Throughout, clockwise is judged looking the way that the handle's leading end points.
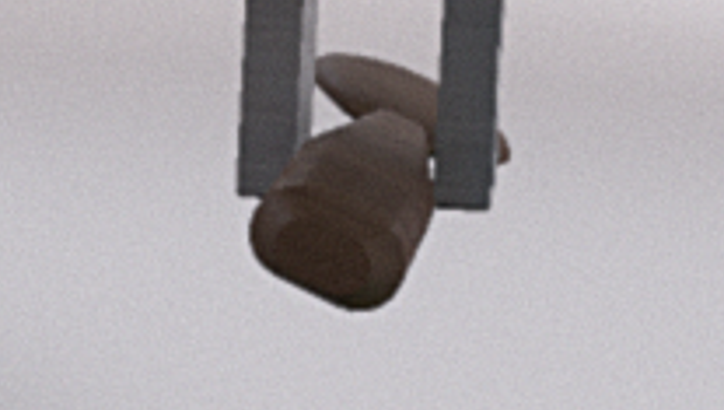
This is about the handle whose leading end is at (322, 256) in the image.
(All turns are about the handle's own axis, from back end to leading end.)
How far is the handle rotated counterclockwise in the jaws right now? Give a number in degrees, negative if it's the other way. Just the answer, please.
+23
